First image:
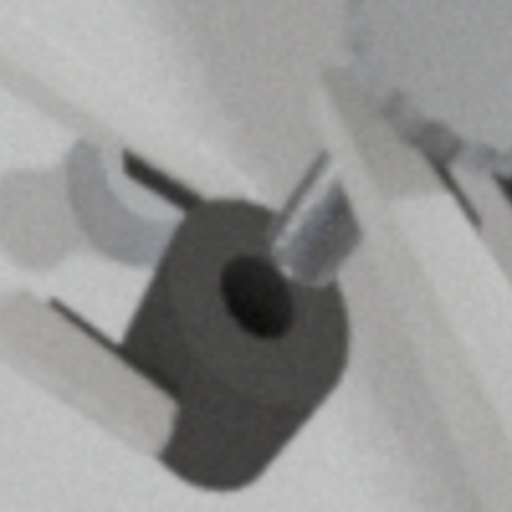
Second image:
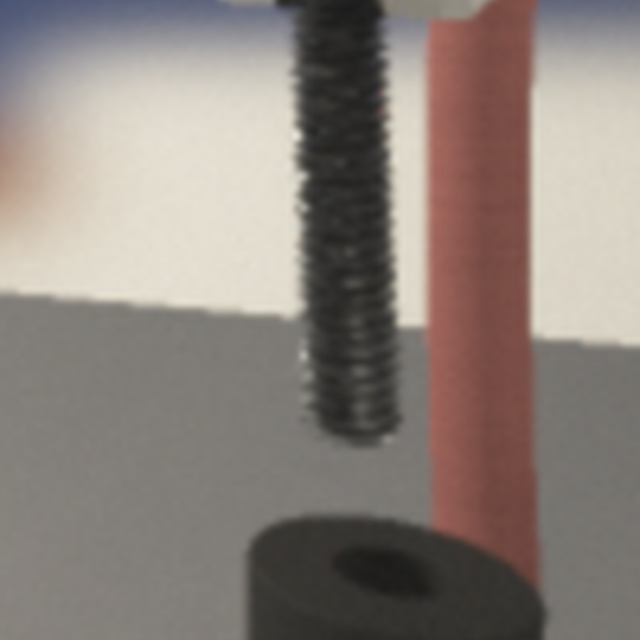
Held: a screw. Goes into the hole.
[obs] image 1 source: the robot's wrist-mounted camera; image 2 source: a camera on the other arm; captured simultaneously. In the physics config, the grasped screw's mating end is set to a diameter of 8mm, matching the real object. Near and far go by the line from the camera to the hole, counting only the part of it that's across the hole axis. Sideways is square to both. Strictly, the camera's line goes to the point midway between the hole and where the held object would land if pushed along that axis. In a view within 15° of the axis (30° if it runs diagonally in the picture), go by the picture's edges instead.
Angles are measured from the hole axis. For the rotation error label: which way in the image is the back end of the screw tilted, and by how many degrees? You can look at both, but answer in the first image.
Right, 2°

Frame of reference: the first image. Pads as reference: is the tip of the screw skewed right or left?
left

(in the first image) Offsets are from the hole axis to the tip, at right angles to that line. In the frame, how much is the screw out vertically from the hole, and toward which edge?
1.1 mm, toward the top edge
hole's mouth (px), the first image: (257, 296)
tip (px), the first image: (301, 249)
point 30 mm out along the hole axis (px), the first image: (323, 193)
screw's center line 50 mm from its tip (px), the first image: (462, 42)
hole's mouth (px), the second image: (390, 571)
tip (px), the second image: (350, 431)
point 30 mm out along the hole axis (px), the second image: (393, 222)
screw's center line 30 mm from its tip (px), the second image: (339, 81)
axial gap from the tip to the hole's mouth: 11.6 mm
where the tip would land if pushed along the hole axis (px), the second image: (349, 563)
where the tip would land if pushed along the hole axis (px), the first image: (276, 286)

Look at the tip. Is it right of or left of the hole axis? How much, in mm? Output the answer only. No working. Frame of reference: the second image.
left, 3.1 mm

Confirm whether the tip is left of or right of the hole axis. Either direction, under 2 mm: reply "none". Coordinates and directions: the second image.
left

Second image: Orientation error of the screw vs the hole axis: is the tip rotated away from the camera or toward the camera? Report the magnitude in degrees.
toward, 1 degree
